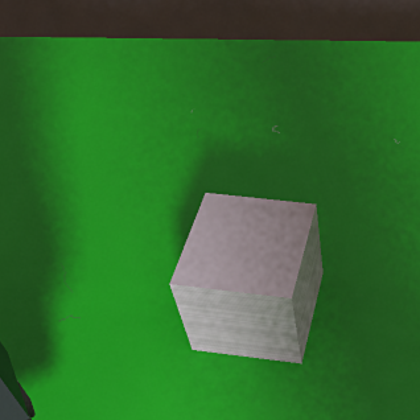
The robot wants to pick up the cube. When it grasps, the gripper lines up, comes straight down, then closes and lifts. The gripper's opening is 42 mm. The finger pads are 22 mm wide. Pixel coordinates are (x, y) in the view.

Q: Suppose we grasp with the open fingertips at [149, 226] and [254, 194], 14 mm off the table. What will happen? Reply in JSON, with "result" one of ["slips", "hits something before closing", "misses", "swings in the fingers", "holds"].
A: {"result": "misses"}
